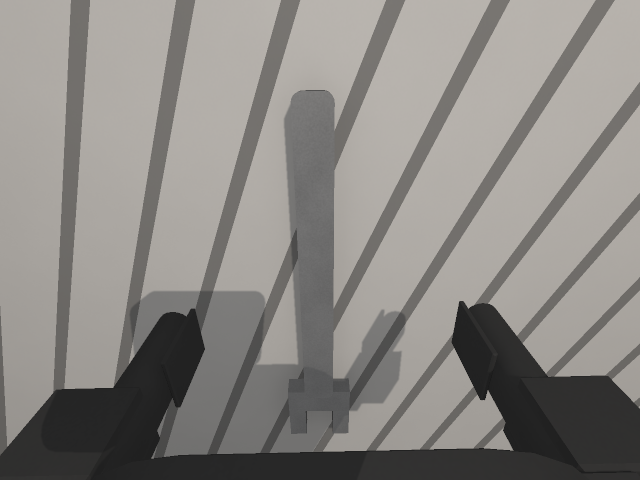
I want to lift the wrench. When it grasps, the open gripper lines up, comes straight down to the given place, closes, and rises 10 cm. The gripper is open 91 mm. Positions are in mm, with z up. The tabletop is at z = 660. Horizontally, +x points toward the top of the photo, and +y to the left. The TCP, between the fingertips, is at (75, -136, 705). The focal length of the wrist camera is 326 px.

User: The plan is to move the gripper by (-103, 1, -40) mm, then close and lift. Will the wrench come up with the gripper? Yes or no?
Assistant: Yes

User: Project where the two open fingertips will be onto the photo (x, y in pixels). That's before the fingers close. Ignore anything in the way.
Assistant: (248, 414) and (397, 411)

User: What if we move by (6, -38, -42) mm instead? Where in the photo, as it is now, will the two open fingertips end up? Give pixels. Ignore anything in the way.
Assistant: (309, 257) and (505, 251)

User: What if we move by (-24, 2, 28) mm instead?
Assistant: (176, 451) and (467, 444)

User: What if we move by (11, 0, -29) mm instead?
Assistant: (218, 262) and (434, 255)
